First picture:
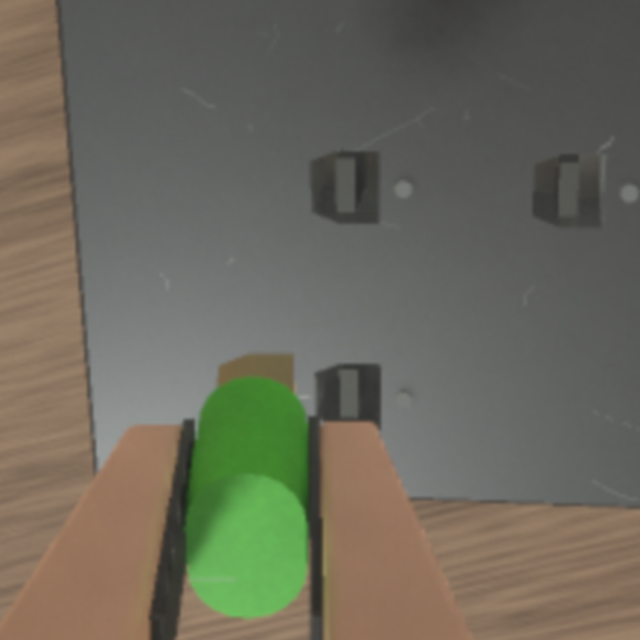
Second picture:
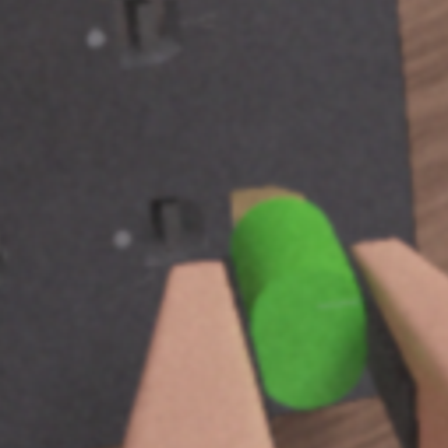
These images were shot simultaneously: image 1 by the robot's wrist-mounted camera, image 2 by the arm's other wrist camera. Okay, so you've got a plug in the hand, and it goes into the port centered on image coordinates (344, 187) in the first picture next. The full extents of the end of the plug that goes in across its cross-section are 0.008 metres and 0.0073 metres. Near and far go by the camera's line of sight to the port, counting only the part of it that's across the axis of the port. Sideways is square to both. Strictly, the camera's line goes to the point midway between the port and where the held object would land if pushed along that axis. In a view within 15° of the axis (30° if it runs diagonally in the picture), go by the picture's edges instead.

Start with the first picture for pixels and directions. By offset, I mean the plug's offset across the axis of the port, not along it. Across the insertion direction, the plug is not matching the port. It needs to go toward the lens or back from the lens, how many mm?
Toward the lens, 11.7 mm.

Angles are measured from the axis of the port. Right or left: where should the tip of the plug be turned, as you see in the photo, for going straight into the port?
right

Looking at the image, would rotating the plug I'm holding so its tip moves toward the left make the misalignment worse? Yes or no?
Yes

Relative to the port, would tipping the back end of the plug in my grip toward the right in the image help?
No

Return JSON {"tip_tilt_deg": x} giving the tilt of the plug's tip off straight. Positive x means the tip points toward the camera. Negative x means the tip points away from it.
{"tip_tilt_deg": -3}

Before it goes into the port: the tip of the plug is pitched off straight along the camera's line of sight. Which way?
Away from the lens

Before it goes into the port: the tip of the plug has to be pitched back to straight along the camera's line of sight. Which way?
Toward the lens
